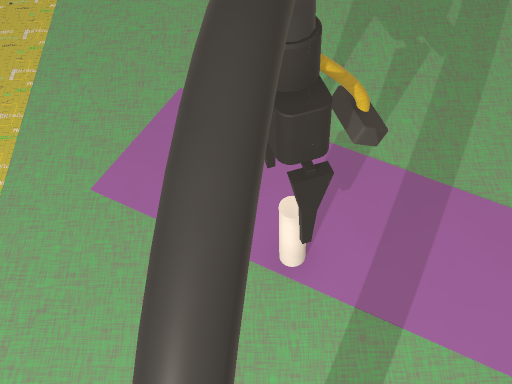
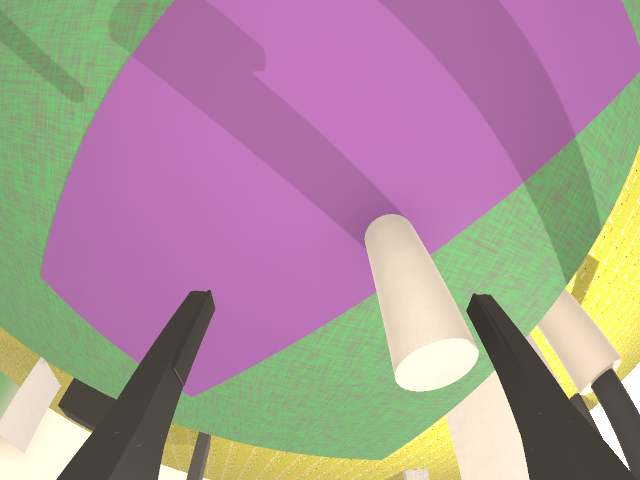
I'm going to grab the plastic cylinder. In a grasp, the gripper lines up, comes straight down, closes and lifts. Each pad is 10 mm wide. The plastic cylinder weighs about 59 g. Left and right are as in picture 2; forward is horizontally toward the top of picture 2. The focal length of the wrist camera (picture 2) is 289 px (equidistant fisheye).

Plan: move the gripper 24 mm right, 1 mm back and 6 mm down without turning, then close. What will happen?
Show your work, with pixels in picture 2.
Open fingertips: [273, 294] and [505, 291]
Their height above the table: 58 mm
Way in: clear.
The fingers overlap it by 35 mm from their tips.
Width at the pads: 31 mm
Once gripped, the pads press on it head-on.
Weight: about 59 g
Center of mass: [408, 285], 4 mm horizontally from the middle of where it's gripped
The pads can hold that.
Answer: It's held firmly, and lifts cleanly.

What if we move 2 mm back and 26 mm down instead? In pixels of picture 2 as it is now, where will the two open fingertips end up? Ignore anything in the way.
[231, 266] and [447, 270]
